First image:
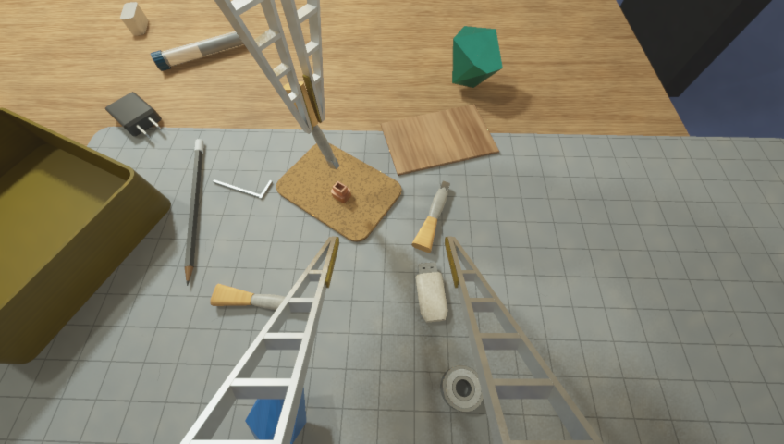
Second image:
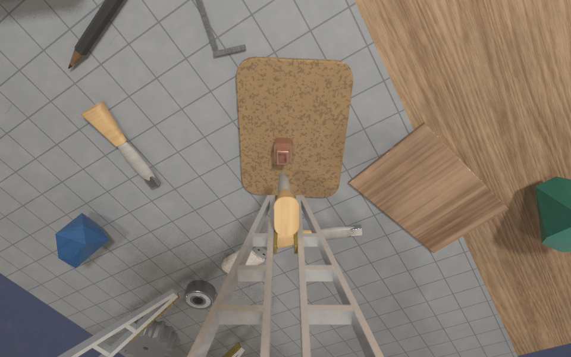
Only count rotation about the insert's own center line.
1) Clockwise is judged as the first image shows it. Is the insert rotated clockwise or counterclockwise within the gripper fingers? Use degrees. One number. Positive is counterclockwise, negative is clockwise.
0
